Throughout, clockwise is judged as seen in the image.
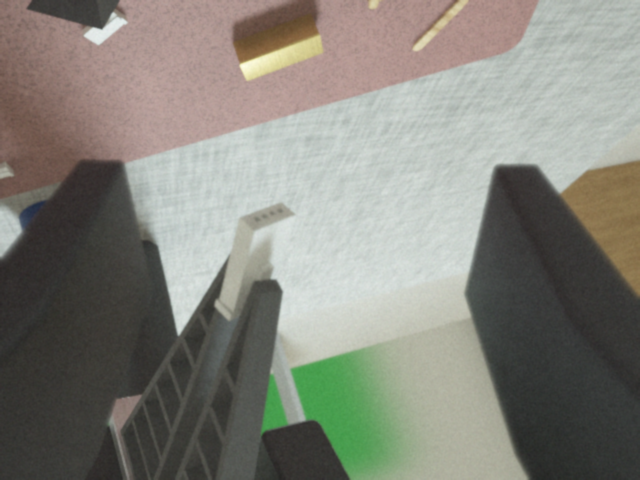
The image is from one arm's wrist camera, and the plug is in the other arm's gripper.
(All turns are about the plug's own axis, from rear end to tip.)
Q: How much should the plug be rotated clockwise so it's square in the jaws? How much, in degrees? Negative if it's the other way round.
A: 19
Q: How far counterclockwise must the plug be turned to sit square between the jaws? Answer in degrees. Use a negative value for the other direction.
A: -19
